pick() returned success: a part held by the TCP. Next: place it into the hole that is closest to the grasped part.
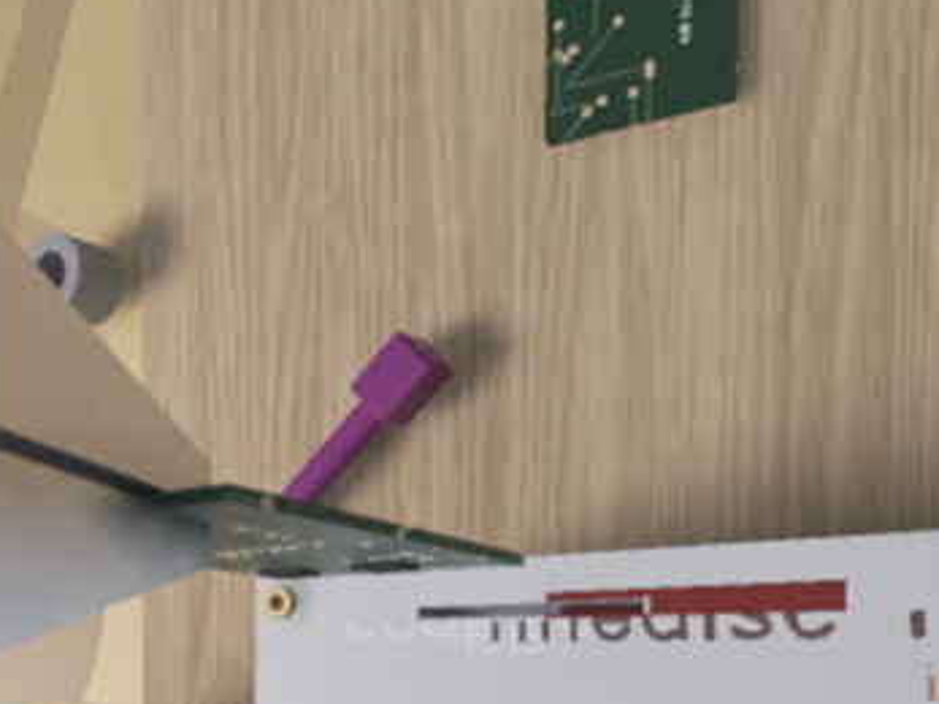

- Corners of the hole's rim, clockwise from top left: [418, 606], [644, 598], [645, 612], [418, 618]
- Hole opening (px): [523, 609]
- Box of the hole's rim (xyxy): [418, 598, 645, 618]
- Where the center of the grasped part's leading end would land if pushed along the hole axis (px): [495, 587]
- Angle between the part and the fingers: 0°
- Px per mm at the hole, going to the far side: 6.5
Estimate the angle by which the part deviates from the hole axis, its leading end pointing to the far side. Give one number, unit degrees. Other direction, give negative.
0
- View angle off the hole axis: 22°
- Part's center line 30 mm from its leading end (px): [273, 545]
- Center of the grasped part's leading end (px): [398, 568]
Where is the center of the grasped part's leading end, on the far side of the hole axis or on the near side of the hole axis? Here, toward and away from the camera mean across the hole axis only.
Far side
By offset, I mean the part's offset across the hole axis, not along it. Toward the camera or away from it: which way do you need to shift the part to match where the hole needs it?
Toward
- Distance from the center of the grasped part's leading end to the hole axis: 5.6 mm
